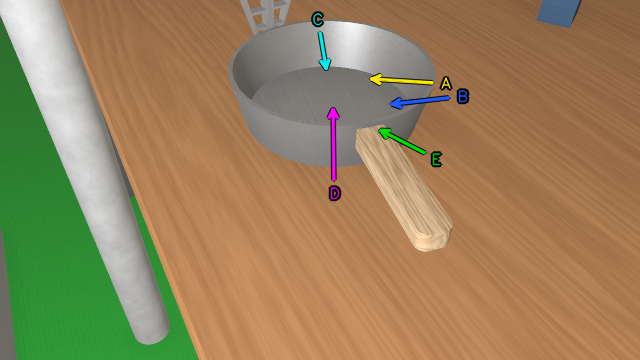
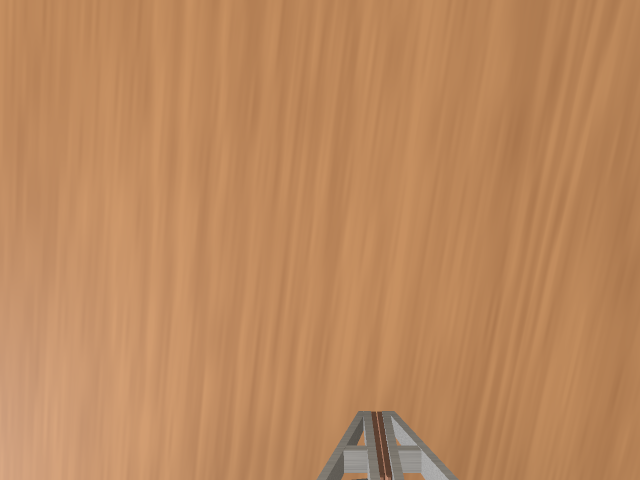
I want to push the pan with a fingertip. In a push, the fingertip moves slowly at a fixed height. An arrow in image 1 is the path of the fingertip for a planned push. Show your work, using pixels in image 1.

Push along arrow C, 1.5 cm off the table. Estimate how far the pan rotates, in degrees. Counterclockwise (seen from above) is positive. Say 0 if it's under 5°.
Center of mass: (333, 100)
Path: (320, 33) to (326, 68)
Looking along the push, its line passes 0.1 cm right of the center of mass.
That leaves almost no lever to turn it.
Answer: 0
